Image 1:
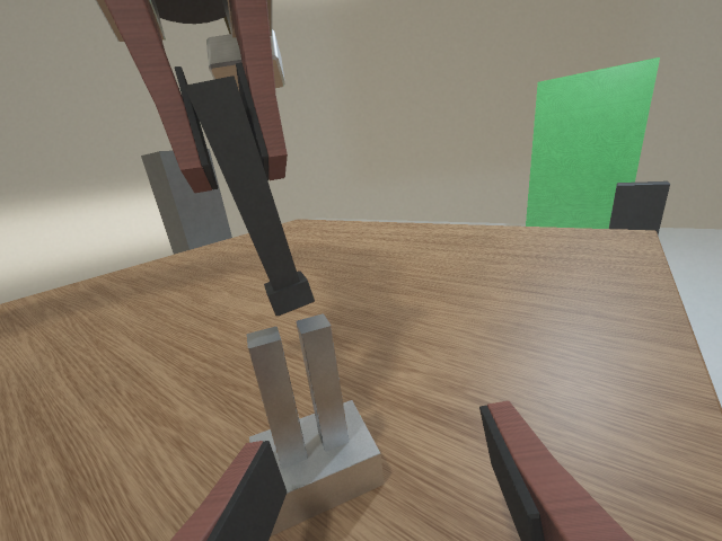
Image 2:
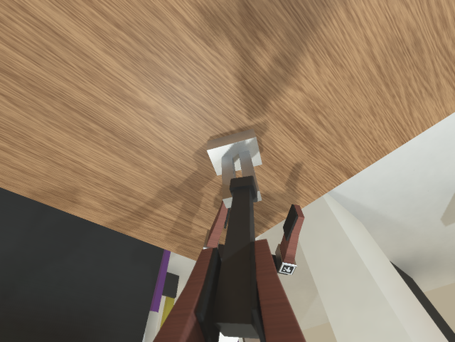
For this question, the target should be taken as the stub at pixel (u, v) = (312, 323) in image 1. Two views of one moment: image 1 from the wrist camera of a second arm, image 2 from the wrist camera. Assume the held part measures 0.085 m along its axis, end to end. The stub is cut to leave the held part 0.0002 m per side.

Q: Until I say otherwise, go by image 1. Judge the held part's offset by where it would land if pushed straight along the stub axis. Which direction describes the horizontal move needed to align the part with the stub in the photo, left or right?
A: Right

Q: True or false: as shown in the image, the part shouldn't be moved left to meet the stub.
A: True

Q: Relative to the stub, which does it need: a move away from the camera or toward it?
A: toward

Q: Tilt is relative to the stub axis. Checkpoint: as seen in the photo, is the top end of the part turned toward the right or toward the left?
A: left
